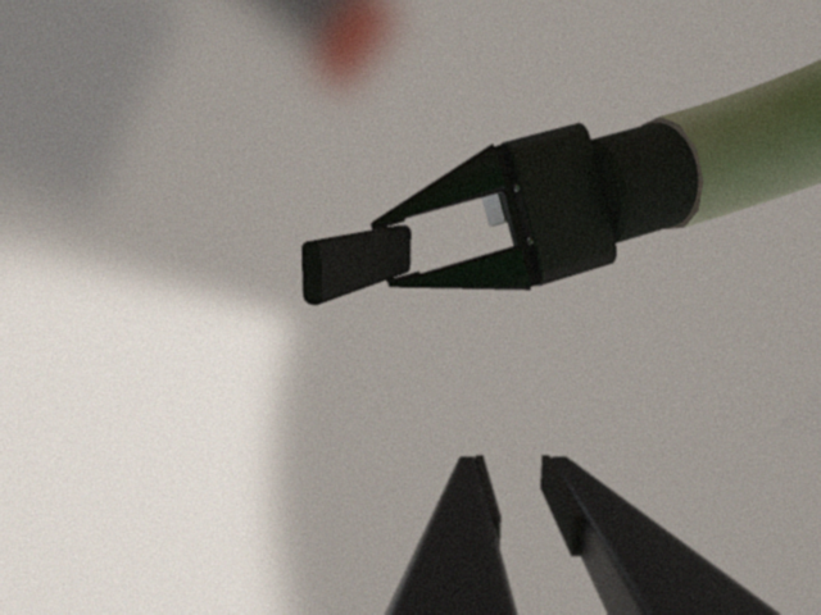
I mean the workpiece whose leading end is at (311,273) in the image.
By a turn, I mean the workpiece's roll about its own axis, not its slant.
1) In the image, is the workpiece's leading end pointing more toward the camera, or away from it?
toward
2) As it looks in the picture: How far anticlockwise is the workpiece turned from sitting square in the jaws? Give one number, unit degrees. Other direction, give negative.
-19
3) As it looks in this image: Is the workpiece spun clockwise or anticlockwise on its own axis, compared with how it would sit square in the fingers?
clockwise
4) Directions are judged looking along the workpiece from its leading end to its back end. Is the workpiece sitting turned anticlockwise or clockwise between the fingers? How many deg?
19° clockwise
